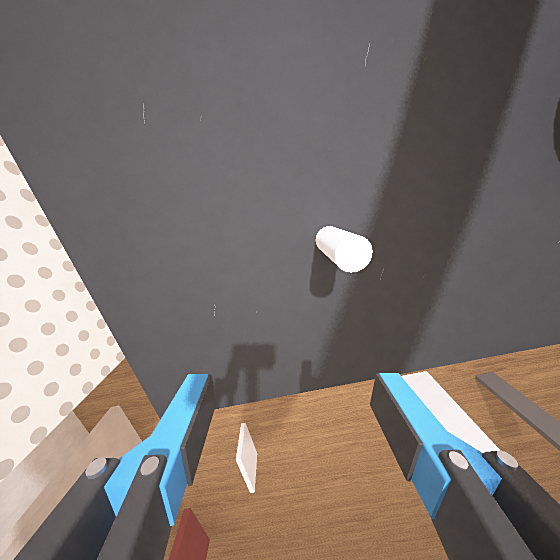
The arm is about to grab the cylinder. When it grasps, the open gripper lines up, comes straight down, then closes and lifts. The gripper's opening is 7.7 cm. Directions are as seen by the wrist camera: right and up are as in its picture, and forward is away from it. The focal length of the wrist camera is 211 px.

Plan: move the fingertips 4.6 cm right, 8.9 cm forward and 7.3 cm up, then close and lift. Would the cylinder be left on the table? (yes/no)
no
